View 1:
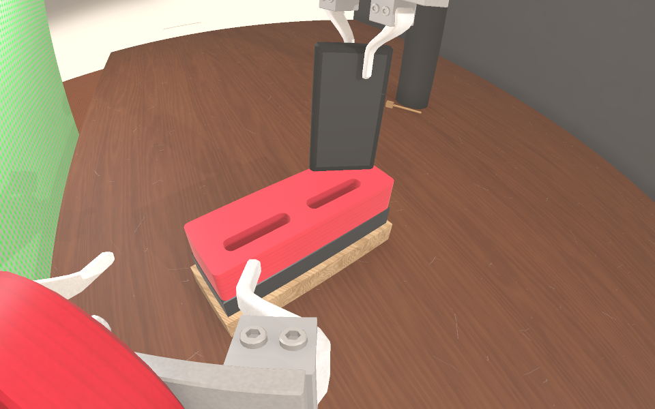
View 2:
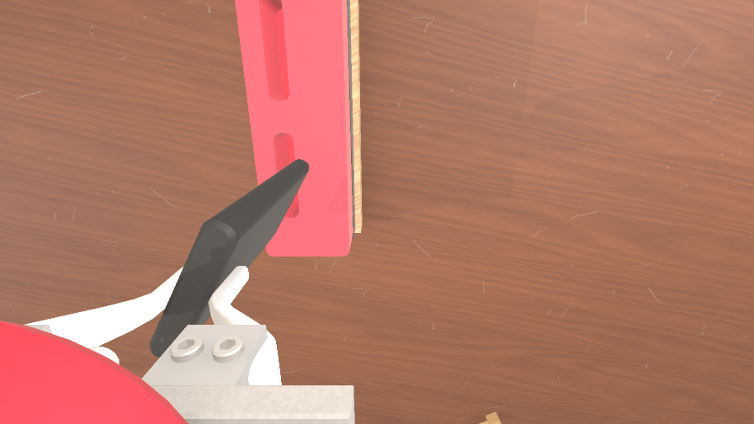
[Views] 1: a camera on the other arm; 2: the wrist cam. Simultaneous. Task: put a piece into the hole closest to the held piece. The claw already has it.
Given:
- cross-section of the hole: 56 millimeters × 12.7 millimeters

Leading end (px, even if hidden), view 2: [284, 198]
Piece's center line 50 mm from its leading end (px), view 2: [253, 230]
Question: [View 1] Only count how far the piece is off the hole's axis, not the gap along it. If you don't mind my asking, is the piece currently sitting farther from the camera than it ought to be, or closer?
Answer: farther
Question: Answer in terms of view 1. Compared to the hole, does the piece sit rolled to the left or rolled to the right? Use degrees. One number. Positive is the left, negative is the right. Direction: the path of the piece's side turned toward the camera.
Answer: 31
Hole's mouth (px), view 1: [334, 192]
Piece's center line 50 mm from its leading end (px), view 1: [347, 112]
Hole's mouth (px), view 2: [286, 177]
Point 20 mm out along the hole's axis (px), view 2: [277, 184]
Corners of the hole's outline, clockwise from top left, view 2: [272, 133], [292, 133], [299, 217], [281, 217]
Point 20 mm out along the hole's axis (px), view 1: [336, 173]
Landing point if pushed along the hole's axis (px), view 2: [293, 189]
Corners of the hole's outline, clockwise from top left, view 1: [303, 201], [354, 177], [363, 184], [312, 210]
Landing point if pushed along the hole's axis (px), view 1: [339, 186]
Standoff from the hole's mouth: 20.3 mm
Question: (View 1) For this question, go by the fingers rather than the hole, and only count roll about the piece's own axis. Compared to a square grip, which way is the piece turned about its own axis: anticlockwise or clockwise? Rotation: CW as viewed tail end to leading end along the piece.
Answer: Clockwise
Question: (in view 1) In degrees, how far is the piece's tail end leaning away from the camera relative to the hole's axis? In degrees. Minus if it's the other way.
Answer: 0
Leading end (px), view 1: [341, 167]
